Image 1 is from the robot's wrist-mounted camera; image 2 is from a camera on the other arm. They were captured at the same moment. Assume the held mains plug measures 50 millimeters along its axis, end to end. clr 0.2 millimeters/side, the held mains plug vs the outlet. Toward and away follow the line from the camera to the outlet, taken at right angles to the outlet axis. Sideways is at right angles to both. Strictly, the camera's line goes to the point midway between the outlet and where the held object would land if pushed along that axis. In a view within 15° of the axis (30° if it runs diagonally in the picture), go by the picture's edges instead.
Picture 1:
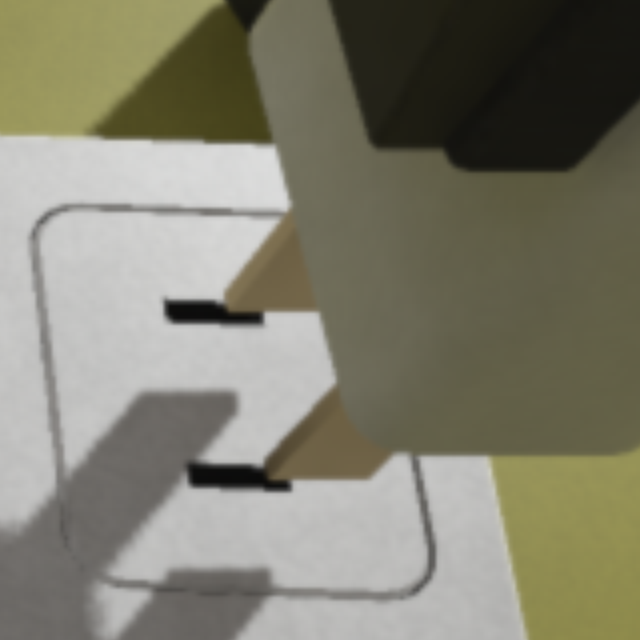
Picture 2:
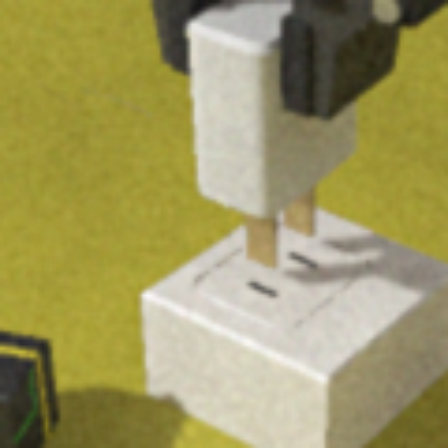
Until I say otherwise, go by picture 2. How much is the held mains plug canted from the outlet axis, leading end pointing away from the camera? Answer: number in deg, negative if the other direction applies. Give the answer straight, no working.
+1
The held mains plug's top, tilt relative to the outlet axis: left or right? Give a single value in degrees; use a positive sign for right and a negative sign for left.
-1
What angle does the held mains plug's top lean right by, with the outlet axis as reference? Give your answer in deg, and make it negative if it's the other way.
-1
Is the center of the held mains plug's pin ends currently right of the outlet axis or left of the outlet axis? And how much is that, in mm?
left, 0.4 mm
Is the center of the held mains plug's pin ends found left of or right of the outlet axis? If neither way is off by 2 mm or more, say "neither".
neither
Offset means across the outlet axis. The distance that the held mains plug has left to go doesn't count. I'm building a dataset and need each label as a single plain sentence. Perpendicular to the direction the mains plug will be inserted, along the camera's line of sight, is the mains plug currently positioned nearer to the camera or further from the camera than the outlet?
It is positioned further from the camera.
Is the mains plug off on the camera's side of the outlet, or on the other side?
the other side
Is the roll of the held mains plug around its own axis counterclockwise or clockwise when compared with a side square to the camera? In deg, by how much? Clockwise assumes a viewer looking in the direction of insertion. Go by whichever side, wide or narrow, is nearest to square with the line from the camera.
clockwise, 35 degrees
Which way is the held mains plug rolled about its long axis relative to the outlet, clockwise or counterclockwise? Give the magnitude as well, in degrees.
counterclockwise, 3 degrees
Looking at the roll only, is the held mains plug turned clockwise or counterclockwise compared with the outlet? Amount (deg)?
counterclockwise, 3 degrees
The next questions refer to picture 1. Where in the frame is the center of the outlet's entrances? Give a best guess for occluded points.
(226, 393)
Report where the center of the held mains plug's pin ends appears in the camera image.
(291, 387)
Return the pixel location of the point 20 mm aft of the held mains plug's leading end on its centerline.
(467, 193)
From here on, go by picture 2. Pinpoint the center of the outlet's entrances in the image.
(283, 274)
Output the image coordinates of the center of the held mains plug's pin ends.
(281, 247)
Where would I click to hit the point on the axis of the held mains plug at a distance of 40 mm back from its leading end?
(277, 55)
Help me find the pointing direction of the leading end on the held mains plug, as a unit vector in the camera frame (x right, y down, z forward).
[-0.07, 0.74, 0.67]
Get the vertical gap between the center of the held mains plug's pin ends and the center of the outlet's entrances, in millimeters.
4.3 mm
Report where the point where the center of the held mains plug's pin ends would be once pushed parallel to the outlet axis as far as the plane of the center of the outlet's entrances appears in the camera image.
(281, 266)
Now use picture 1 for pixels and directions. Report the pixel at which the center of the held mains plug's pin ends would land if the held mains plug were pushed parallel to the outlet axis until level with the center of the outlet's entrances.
(260, 420)
